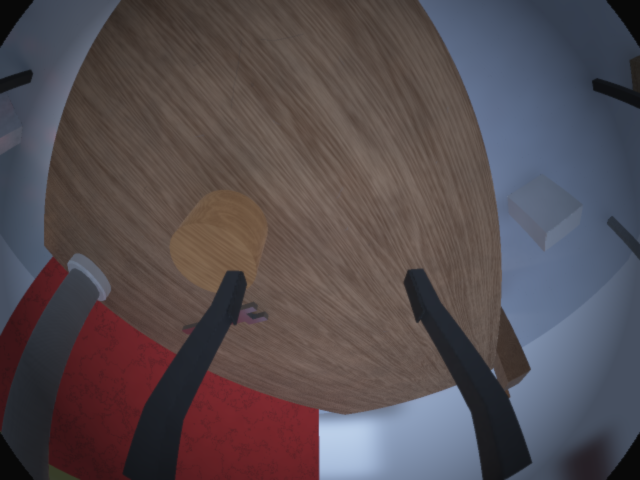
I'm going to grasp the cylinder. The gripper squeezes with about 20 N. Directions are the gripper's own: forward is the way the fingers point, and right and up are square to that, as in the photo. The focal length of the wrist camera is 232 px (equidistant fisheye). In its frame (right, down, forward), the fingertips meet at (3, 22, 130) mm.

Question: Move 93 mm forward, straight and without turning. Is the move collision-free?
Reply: No
